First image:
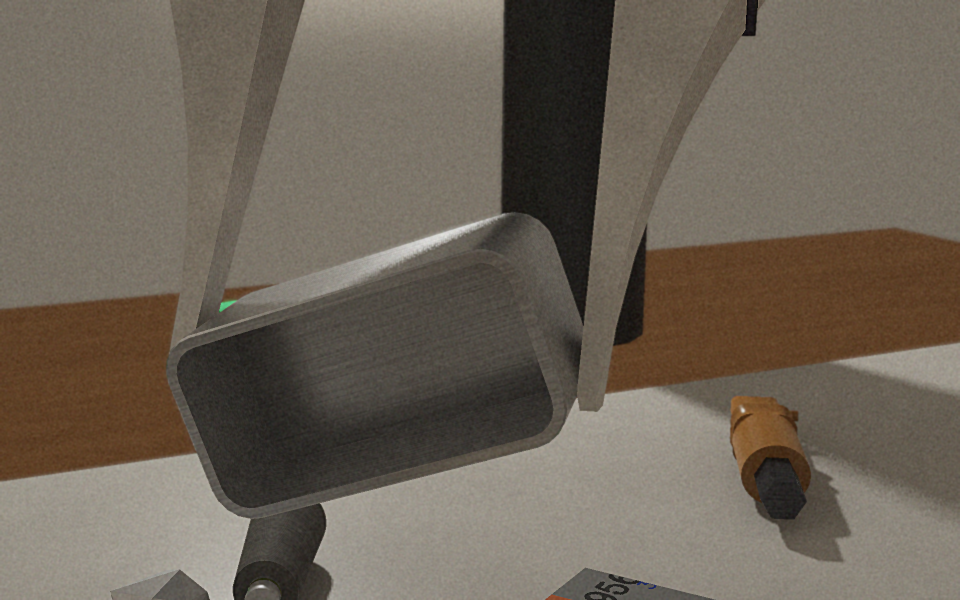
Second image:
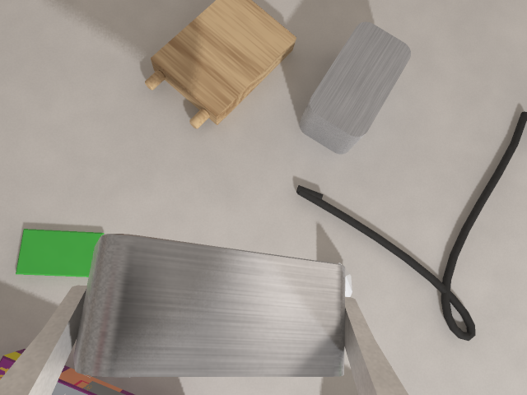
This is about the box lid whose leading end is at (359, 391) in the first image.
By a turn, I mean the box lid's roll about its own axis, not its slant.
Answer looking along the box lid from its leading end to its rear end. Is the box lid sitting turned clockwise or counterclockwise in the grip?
Counterclockwise
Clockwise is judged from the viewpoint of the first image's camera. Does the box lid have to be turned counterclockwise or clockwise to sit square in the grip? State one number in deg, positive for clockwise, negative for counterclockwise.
20
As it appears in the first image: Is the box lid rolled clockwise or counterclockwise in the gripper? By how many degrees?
20° counterclockwise
